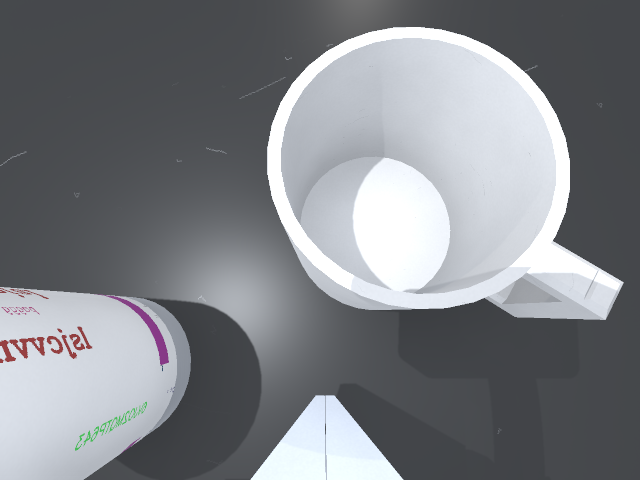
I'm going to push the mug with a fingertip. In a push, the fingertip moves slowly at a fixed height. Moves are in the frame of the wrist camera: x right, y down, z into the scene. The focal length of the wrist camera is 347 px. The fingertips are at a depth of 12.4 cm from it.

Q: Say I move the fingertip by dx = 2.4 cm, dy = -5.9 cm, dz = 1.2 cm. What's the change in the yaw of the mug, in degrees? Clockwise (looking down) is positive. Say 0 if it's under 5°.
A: 0

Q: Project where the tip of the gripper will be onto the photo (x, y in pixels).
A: [386, 237]

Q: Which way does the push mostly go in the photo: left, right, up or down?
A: up

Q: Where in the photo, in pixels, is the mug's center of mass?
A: [399, 216]

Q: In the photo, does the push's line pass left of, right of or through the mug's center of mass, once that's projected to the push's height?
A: Through it
